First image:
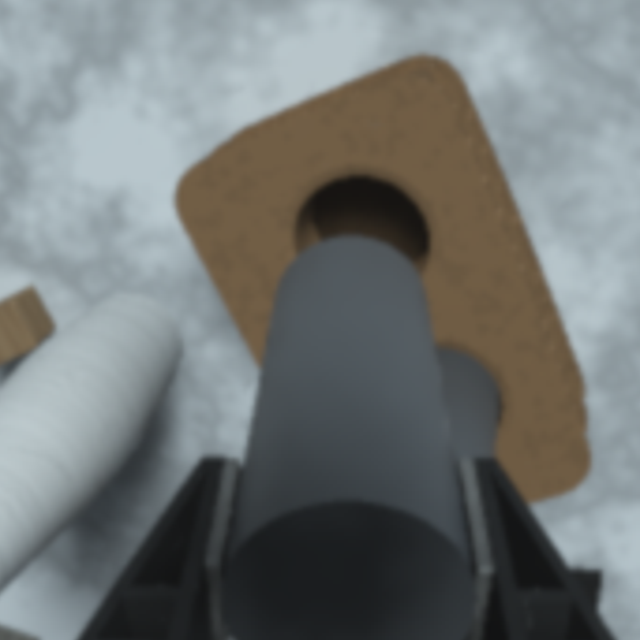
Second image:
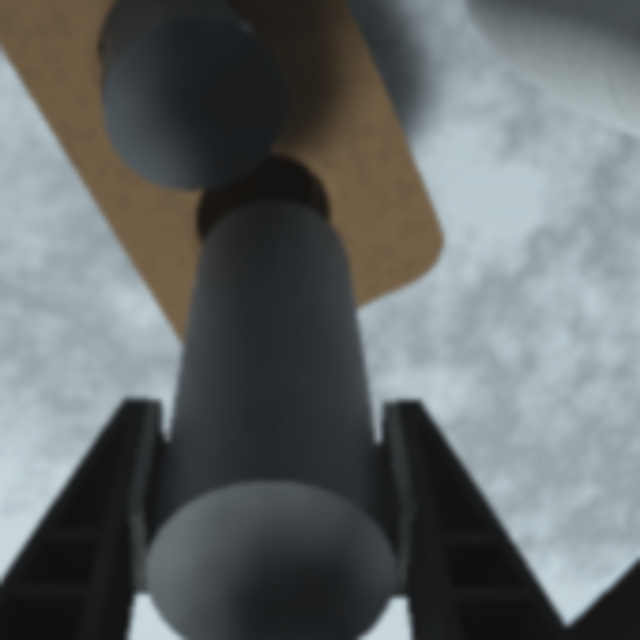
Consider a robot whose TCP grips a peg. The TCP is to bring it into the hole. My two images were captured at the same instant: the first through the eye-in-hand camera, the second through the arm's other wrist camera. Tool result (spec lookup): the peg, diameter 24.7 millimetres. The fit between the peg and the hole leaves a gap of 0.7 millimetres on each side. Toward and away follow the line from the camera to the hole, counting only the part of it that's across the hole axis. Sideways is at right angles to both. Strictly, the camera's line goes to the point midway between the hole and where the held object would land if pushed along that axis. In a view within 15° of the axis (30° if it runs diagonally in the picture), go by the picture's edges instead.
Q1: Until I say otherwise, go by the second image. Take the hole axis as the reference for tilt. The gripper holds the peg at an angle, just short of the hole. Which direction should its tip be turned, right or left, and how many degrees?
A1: Left, 8.7 degrees

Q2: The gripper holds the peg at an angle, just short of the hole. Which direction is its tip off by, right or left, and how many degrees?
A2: Right, 8.7 degrees

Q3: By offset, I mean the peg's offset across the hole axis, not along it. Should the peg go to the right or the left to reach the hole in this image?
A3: The right

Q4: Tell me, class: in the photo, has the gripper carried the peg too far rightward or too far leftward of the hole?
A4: It has carried it too far leftward.

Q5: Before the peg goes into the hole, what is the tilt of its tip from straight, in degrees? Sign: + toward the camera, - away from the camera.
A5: -3.7°

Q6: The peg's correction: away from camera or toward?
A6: Away from the camera.

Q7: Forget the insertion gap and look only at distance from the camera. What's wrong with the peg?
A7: Too close to the camera.

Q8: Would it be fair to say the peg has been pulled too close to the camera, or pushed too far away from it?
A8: pulled
